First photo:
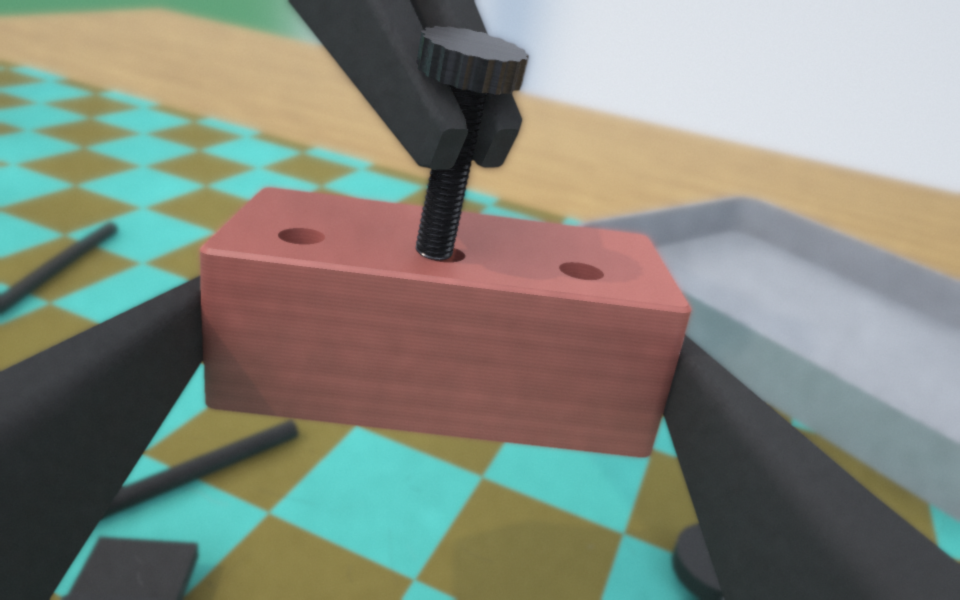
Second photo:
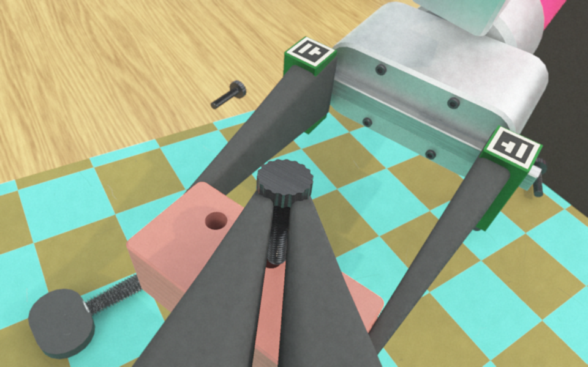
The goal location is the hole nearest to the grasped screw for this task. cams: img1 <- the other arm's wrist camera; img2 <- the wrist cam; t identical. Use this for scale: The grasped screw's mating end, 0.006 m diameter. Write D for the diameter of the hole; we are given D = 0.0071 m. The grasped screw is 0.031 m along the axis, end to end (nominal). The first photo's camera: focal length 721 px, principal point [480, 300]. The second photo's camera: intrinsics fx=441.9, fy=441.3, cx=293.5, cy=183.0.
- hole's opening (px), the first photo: [442, 253]
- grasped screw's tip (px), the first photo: [433, 251]
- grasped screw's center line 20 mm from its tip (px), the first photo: [459, 126]
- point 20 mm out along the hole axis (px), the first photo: [457, 123]
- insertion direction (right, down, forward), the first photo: [-0.13, 0.90, 0.41]
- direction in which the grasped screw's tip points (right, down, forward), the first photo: [-0.21, 0.82, 0.53]
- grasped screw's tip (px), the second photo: [276, 257]
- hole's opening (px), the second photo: [270, 258]
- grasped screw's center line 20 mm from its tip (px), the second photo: [281, 209]
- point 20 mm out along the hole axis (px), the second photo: [274, 218]
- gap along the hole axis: 0.6 mm
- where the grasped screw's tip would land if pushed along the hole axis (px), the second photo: [276, 258]
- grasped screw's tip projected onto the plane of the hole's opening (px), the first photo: [433, 254]

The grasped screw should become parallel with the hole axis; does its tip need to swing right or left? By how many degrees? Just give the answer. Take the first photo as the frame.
5° right

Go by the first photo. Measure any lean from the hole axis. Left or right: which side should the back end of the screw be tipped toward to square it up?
Left

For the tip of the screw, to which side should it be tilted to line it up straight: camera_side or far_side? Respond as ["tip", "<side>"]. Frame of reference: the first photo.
["tip", "camera_side"]

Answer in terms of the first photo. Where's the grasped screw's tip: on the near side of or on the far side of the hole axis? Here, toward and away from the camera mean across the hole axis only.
near side

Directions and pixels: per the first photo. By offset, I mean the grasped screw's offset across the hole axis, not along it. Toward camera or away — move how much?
0.9 mm away from the camera.

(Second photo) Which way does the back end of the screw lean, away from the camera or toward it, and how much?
Away from the camera, 9 degrees.
